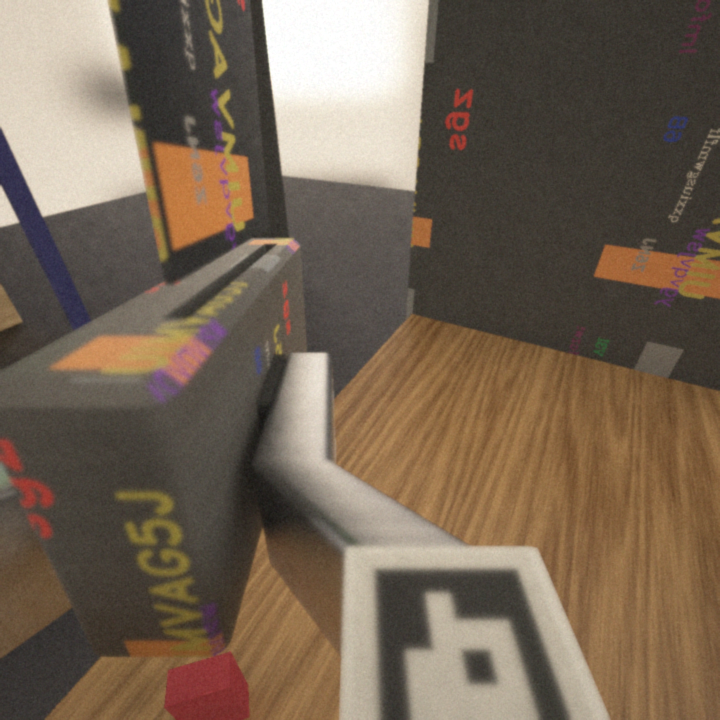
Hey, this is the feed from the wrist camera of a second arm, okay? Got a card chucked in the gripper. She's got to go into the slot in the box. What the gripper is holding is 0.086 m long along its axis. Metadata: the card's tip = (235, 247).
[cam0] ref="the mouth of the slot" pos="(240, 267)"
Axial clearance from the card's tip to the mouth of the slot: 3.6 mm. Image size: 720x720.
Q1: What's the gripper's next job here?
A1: It's lined up and straight, so slide it straight in.
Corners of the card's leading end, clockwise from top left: (170, 283), (264, 229), (268, 229), (178, 283)
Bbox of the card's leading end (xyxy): [170, 229, 268, 283]
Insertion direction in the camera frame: [0.00, 0.90, 0.43]
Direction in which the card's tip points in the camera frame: [-0.01, 0.90, 0.43]
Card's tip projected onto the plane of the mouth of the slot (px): (238, 267)
